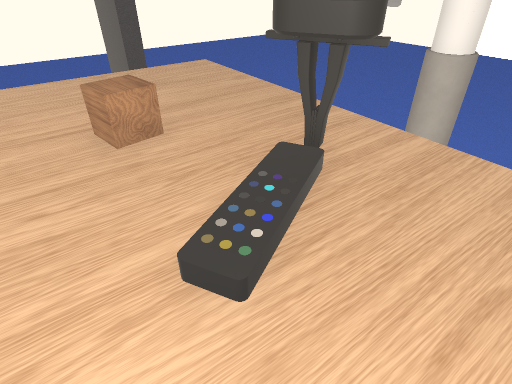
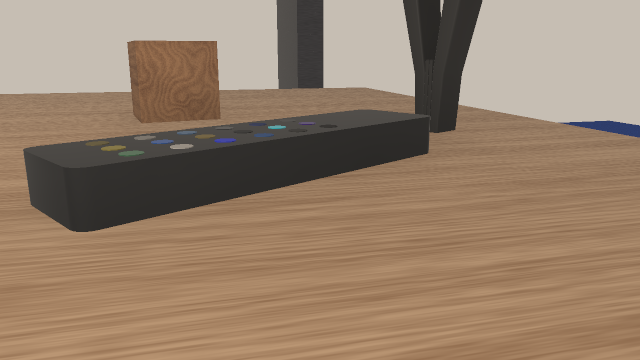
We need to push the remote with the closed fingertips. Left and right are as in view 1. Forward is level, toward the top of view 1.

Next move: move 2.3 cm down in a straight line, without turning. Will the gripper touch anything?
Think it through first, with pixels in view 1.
Path of the gripper's tip: [313, 144] to [311, 165]
Height above the table: 0.6 cm to -1.8 cm
After 0.6 cm, a finger hits the table at [317, 146].
Answer: Yes.
